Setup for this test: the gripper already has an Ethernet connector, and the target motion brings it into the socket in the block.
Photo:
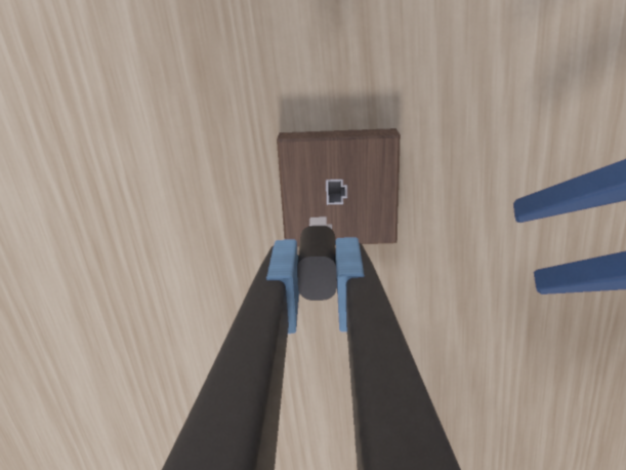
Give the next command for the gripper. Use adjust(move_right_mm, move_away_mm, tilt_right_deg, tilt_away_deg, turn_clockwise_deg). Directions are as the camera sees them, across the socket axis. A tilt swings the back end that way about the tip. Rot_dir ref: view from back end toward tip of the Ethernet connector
adjust(7.8, 2.0, 0, 0, 0)
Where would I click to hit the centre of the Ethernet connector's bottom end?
(318, 229)
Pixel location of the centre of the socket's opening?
(334, 192)
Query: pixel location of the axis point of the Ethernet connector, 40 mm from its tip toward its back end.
(317, 275)
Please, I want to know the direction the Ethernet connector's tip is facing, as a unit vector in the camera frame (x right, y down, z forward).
[0.00, -0.42, 0.91]
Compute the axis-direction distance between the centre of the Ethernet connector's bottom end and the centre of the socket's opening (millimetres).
54.5 mm
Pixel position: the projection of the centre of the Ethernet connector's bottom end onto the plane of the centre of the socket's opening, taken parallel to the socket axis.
(319, 188)
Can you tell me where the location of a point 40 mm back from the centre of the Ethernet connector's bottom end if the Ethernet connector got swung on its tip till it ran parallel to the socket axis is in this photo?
(317, 275)
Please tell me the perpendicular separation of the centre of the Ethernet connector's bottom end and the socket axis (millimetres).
8.1 mm
